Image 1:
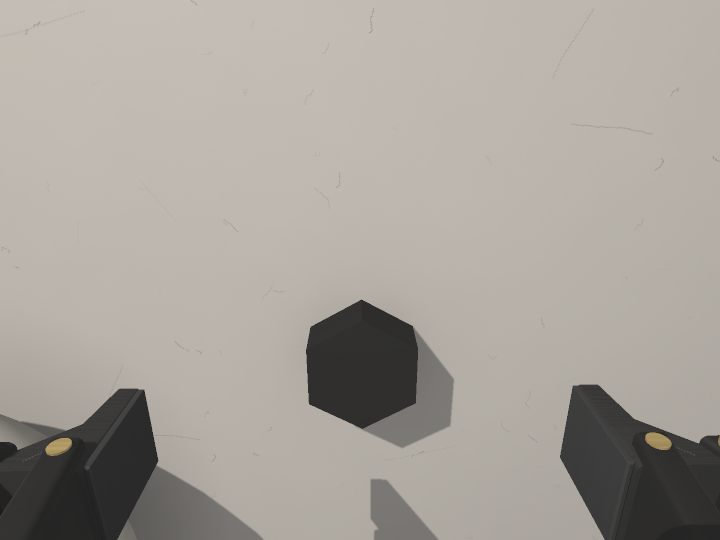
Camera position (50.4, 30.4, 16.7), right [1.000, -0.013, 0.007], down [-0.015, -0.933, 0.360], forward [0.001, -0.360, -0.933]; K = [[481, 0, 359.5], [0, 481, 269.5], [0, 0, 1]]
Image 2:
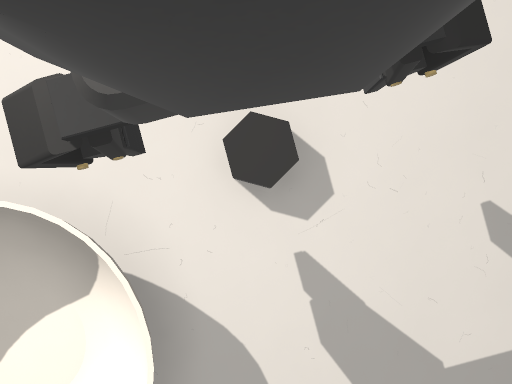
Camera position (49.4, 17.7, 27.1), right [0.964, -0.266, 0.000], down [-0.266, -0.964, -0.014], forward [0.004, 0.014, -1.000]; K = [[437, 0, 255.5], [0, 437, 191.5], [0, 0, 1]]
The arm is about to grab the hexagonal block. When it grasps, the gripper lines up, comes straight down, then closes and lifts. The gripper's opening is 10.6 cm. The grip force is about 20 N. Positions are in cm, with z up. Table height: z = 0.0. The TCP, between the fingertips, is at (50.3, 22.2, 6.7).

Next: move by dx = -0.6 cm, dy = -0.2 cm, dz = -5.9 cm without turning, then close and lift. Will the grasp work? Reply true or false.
true
